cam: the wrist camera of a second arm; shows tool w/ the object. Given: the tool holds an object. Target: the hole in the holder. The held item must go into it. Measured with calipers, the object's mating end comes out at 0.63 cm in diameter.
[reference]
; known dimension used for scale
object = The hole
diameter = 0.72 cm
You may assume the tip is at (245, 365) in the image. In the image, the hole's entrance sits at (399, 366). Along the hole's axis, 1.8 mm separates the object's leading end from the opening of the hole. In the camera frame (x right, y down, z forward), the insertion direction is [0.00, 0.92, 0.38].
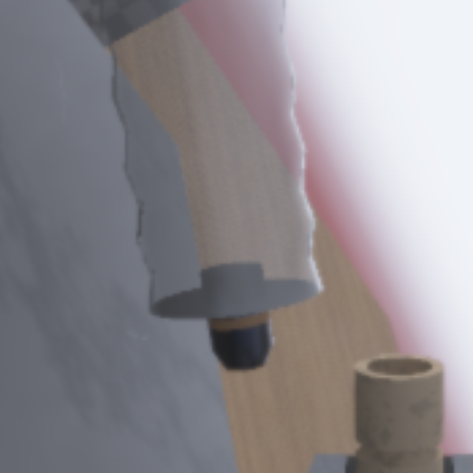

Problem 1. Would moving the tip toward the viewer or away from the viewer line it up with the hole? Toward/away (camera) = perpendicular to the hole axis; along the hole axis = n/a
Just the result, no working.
away
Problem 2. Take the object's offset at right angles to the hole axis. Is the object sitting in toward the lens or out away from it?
in
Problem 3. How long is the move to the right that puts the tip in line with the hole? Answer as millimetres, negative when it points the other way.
16.1
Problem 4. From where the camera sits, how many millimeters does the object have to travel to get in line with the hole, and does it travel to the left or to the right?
16.1 mm, to the right
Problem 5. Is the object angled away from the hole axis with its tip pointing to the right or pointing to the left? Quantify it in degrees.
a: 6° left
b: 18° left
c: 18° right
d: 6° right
d
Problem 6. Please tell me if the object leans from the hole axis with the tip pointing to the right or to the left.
right
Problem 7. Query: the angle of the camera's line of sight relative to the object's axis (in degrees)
76°
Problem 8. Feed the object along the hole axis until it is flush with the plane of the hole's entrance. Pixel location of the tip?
(246, 382)
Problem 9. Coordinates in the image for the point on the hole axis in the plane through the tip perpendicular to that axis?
(399, 350)
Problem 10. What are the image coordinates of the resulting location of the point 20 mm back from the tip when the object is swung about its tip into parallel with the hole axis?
(236, 165)
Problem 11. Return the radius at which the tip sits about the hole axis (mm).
16.9 mm
